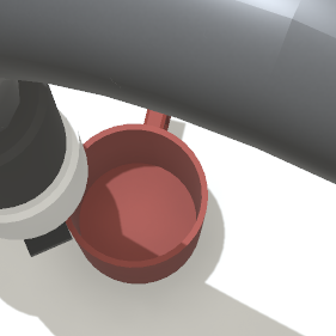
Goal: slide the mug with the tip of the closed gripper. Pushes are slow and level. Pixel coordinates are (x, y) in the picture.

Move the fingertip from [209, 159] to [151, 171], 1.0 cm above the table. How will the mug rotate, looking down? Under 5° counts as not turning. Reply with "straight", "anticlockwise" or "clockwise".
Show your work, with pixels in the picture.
In the picture, it goes mostly left.
The center of mass is at [138, 202]. Projected to the push's height, it's at [139, 209].
The push's line passes above the center of mass.
Pushing left, above the center of mass, turns it counterclockwise.
Answer: anticlockwise
